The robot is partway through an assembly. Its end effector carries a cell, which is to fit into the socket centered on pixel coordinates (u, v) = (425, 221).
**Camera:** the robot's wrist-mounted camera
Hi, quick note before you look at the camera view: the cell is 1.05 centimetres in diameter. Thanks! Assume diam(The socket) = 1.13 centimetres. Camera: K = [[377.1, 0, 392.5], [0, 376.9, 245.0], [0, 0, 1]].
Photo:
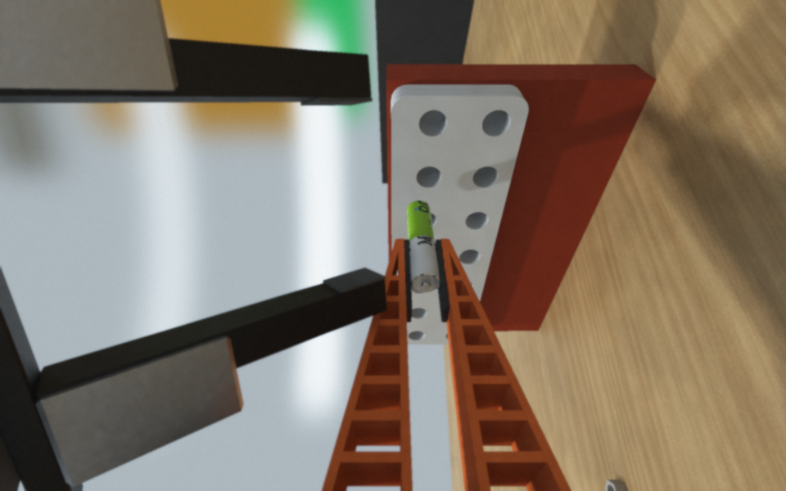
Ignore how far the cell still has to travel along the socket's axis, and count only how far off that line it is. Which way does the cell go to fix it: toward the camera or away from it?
Away from the camera, 16.4 mm.
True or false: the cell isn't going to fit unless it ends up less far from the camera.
False
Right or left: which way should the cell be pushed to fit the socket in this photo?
It should be pushed to the right.
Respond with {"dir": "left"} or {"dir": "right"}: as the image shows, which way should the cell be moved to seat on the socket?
{"dir": "right"}
